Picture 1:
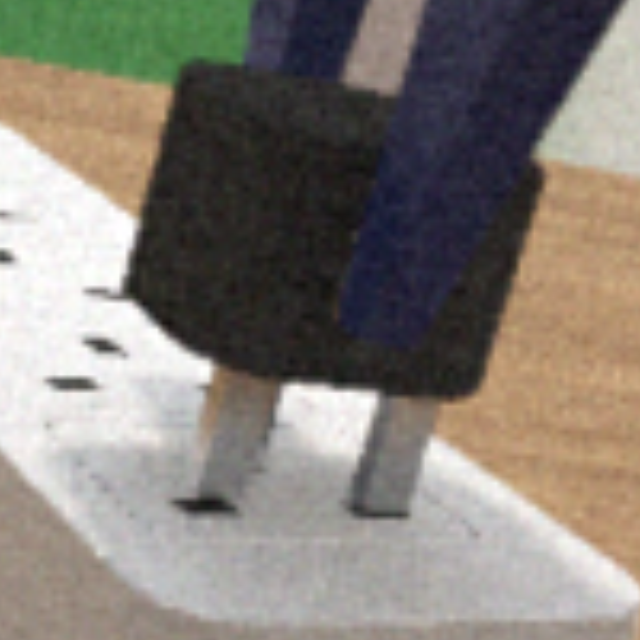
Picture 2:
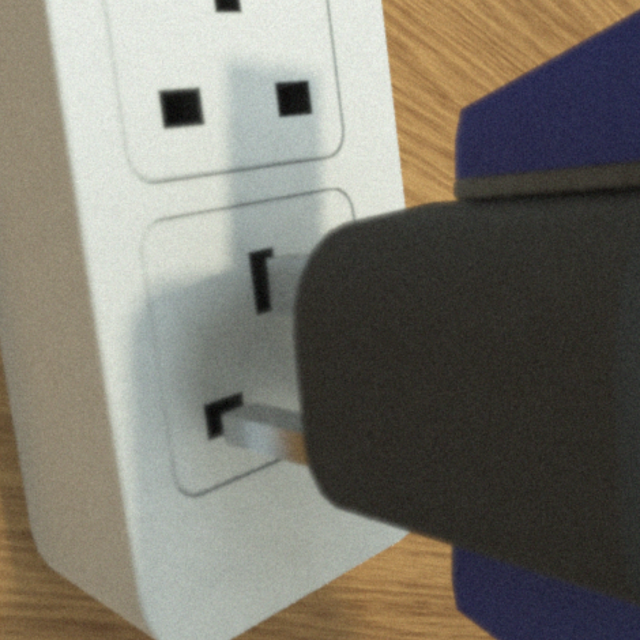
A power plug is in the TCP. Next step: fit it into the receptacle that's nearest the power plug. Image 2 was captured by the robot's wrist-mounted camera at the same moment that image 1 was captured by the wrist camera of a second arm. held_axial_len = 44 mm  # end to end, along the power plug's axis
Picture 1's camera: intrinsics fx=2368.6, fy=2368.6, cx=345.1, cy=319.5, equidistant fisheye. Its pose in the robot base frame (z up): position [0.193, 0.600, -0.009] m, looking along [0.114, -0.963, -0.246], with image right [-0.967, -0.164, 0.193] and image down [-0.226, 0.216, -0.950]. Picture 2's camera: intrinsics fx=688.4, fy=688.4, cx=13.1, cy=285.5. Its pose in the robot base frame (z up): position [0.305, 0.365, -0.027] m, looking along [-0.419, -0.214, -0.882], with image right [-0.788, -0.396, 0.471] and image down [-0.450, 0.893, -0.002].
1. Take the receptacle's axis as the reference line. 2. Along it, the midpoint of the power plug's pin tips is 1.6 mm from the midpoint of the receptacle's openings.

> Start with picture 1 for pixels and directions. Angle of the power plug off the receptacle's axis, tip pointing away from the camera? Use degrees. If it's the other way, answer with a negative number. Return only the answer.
0
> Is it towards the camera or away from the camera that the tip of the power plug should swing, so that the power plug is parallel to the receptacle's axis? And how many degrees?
0°
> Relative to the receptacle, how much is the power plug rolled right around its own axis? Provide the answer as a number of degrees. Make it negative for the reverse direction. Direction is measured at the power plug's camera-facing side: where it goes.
0
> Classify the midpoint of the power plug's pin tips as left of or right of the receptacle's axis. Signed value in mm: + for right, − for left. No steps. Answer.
0.2
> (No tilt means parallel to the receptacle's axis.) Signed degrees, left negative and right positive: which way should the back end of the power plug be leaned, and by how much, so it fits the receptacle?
-5°
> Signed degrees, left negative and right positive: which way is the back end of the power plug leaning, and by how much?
+5°
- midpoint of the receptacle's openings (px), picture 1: [257, 479]
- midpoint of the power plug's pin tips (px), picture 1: [261, 468]
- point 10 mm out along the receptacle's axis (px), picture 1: [273, 400]
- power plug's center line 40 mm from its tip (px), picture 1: [354, 149]
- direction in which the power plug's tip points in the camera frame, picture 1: [-0.27, 0.93, 0.25]
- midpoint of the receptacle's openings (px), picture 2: [271, 331]
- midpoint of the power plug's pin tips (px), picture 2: [280, 336]
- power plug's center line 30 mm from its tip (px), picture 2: [525, 361]
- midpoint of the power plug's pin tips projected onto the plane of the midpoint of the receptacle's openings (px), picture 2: [271, 335]
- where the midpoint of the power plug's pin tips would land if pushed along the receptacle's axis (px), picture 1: [259, 480]
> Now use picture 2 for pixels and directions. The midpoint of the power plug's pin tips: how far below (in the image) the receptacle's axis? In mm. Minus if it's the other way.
0.5
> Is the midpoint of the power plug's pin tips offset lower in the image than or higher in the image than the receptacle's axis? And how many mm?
lower, 0.5 mm
